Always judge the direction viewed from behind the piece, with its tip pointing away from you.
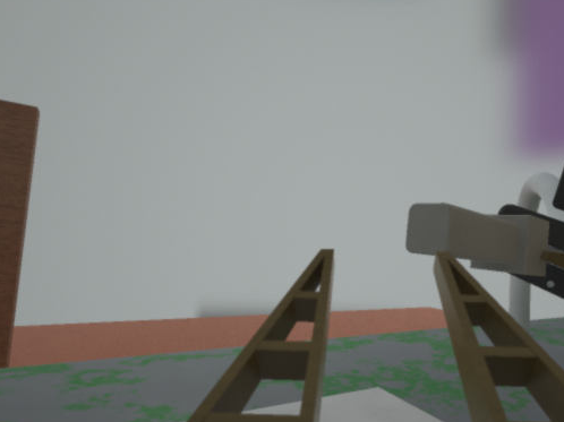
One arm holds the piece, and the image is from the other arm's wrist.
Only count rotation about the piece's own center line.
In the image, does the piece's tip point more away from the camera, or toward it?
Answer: toward
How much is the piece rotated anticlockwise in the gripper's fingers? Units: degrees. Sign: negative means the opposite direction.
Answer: -19
